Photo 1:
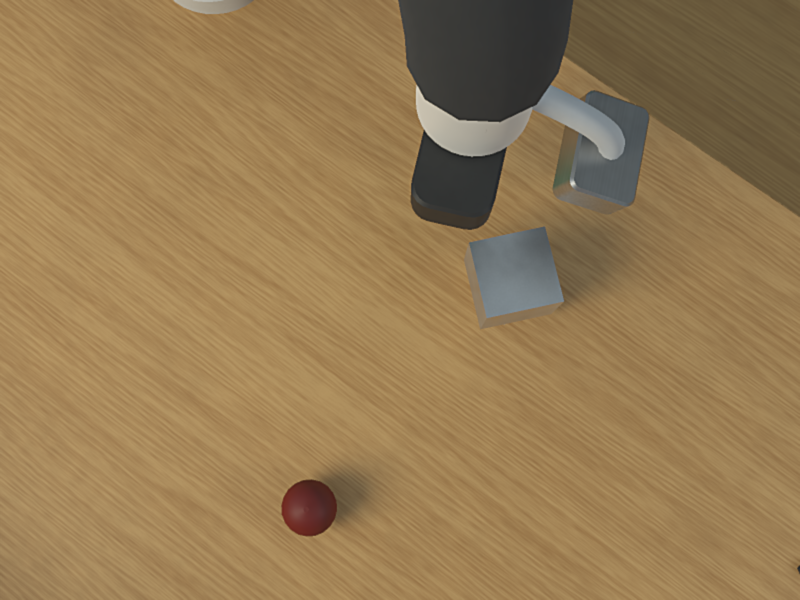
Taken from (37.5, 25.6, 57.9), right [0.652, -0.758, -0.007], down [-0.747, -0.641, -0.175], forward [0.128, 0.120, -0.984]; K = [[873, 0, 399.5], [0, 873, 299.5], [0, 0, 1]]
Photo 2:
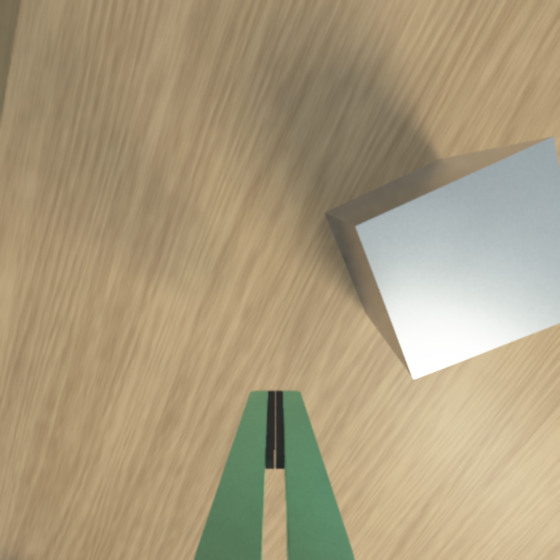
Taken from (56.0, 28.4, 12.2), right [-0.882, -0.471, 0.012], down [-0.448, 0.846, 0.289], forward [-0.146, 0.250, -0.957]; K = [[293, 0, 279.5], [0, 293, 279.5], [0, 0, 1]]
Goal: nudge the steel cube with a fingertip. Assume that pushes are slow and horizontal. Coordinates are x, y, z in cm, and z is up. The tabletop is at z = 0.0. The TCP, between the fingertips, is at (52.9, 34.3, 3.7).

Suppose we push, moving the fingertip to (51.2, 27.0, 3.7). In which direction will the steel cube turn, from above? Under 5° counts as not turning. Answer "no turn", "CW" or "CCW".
CW
